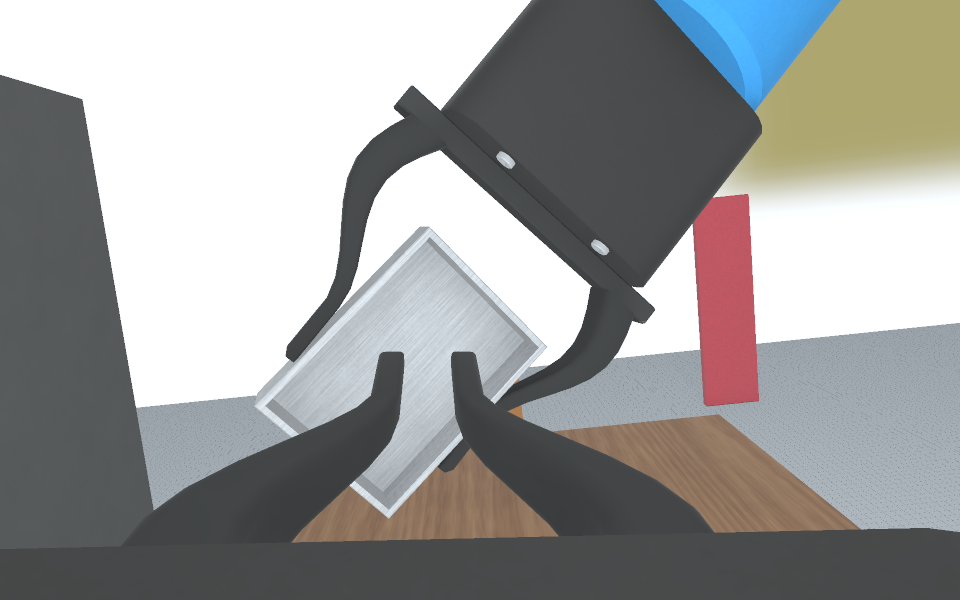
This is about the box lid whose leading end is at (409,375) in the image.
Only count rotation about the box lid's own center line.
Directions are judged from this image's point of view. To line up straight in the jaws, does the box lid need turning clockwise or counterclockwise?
counterclockwise

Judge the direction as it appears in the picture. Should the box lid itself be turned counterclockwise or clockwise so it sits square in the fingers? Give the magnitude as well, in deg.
5 degrees counterclockwise
